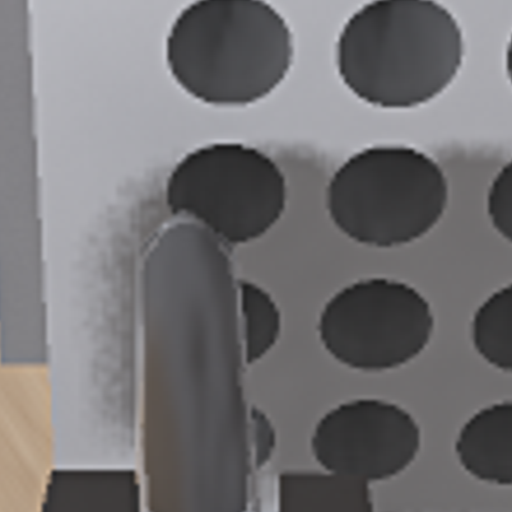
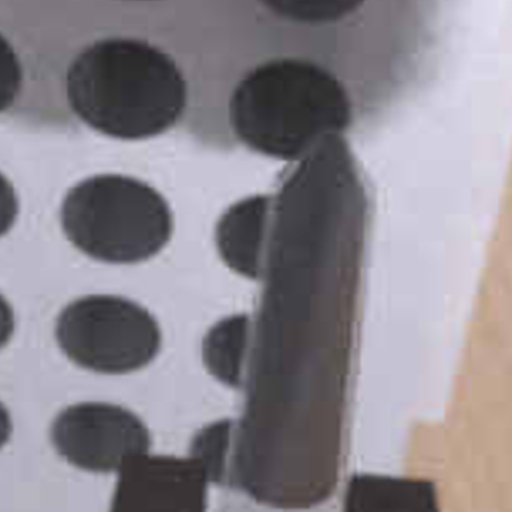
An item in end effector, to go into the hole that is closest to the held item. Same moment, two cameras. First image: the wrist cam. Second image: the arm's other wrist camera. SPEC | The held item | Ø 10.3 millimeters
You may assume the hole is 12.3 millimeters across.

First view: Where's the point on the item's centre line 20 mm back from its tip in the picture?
(189, 329)
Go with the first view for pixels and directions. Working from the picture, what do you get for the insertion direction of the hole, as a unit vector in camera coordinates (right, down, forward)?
[0.02, -0.68, 0.74]
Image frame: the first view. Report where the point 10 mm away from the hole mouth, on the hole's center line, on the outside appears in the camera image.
(226, 250)
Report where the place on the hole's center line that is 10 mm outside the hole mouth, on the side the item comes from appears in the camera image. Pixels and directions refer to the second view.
(284, 171)
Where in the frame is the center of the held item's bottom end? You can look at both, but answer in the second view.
(331, 136)
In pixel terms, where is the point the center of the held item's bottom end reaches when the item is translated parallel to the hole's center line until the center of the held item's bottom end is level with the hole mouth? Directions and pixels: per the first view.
(185, 198)
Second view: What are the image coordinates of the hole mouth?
(290, 111)
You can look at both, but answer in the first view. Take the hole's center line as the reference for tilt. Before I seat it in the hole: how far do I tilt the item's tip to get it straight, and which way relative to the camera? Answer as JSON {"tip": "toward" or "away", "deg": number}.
{"tip": "toward", "deg": 3.7}
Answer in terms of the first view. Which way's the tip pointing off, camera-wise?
Away from the camera.
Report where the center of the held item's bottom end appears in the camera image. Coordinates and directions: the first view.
(184, 221)
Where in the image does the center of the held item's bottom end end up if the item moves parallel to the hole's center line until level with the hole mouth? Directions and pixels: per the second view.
(332, 112)
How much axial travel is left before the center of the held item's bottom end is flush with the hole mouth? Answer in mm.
4.1 mm
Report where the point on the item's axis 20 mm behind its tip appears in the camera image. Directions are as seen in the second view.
(313, 273)
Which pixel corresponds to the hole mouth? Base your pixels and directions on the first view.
(226, 194)
